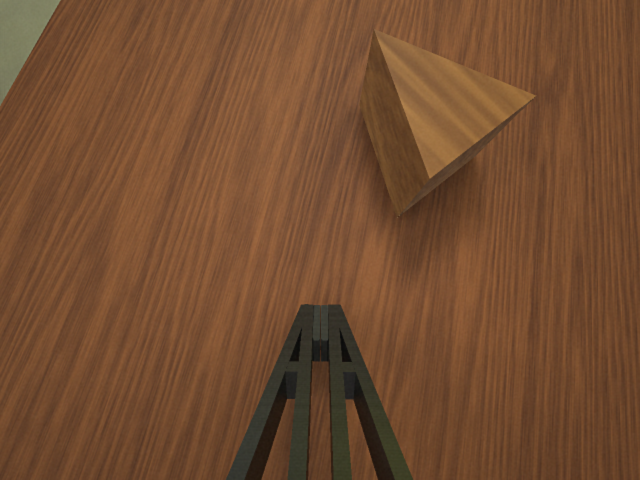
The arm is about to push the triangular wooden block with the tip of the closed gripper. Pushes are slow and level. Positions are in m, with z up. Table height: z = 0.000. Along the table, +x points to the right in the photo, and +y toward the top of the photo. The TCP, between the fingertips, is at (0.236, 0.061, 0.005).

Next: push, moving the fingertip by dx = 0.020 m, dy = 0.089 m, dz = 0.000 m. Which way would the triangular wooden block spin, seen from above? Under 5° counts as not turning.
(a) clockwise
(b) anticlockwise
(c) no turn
a

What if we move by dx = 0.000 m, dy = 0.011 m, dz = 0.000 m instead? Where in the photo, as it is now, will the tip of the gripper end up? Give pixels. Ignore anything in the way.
(320, 282)
